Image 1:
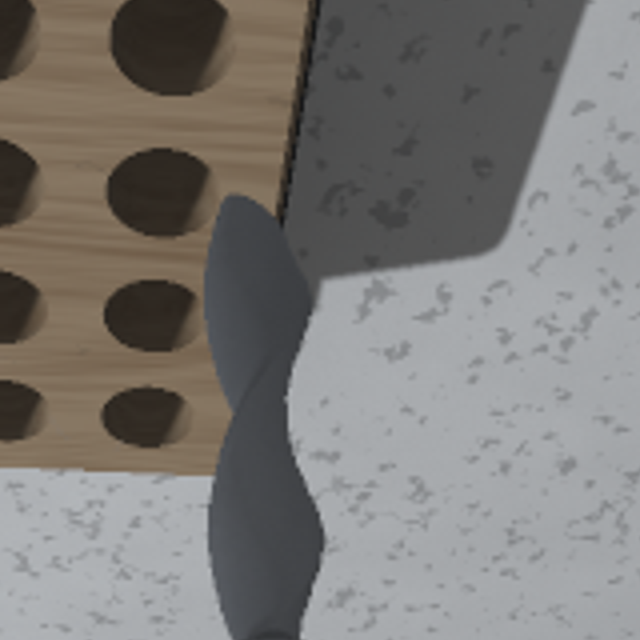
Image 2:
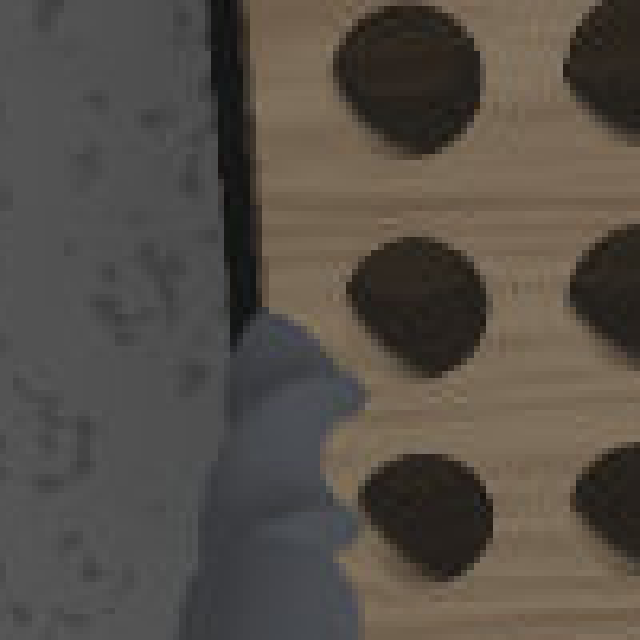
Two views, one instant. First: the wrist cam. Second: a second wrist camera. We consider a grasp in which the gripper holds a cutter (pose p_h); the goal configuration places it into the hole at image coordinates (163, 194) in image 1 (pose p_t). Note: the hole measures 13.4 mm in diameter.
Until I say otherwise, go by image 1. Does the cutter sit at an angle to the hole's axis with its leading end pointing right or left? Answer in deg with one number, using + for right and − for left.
0
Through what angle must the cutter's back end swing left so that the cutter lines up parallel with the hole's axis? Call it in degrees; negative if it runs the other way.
0
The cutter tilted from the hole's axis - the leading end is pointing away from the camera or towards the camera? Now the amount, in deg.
0°
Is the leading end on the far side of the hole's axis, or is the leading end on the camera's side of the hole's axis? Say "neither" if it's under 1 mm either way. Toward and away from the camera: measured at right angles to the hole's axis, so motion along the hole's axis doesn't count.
Camera's side
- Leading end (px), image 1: (255,230)
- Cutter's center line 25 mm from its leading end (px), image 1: (262,410)
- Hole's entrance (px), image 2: (414,310)
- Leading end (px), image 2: (299,365)
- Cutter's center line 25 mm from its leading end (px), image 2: (288,461)
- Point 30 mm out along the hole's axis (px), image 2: (418,417)
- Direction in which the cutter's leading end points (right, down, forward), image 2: [0.06, -0.45, 0.89]
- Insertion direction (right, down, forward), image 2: [0.06, -0.45, 0.89]
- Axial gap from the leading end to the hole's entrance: 7 mm
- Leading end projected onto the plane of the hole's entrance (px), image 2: (301,342)
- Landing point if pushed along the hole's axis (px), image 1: (254,183)
